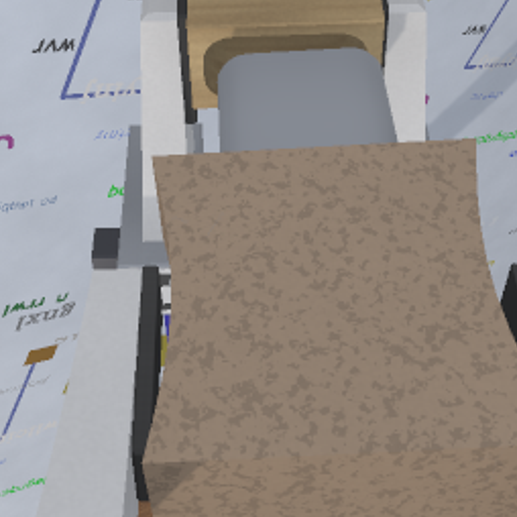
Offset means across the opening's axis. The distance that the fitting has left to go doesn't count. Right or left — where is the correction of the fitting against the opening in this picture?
Left
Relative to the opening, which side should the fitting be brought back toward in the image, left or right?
Left
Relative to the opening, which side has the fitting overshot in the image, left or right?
Right
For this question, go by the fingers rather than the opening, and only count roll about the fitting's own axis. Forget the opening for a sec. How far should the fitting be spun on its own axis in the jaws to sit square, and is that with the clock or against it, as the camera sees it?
3 degrees with the clock
